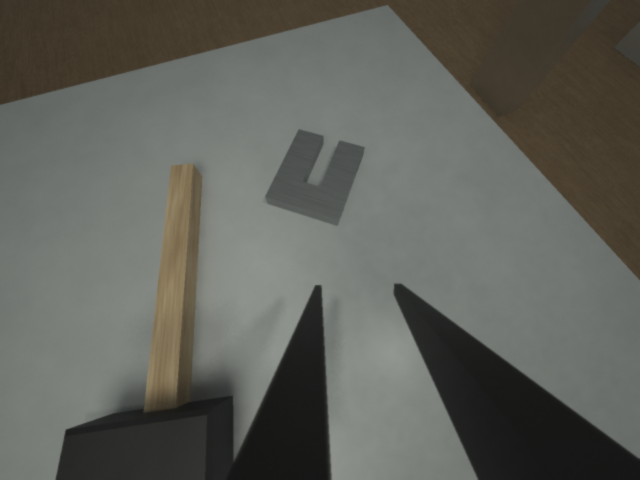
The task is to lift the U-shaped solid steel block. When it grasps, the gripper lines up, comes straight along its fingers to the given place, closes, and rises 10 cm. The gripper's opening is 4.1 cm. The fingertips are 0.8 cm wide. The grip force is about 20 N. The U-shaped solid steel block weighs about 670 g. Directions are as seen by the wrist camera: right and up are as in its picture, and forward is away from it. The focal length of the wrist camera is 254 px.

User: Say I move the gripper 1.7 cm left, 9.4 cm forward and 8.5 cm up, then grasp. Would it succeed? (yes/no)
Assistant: no

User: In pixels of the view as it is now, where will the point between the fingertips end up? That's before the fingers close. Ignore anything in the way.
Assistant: [325, 179]

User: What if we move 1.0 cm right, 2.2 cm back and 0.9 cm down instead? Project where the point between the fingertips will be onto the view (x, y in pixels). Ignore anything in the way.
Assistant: [384, 316]

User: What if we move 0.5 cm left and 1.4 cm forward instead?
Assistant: [346, 284]

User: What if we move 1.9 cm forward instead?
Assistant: [353, 283]

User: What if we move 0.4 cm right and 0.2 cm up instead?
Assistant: [364, 285]

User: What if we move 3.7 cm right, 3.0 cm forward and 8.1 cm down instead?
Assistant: [405, 399]

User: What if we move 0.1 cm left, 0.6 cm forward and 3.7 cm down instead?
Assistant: [354, 349]

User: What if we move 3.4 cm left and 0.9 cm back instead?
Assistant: [296, 292]

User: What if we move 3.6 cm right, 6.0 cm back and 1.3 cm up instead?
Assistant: [493, 285]
